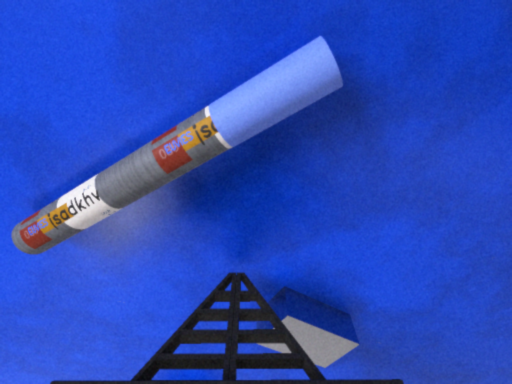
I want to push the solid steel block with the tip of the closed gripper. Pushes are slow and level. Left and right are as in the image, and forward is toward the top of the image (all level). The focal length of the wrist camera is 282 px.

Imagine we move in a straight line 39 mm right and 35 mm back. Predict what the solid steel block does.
It slides, and turns clockwise by about 35° (seen from above).

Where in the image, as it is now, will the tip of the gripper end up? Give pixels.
[309, 318]

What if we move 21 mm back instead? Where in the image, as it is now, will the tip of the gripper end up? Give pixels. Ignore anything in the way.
[238, 303]

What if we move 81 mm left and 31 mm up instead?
[31, 337]

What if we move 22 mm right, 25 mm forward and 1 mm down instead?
[283, 236]

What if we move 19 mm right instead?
[274, 276]
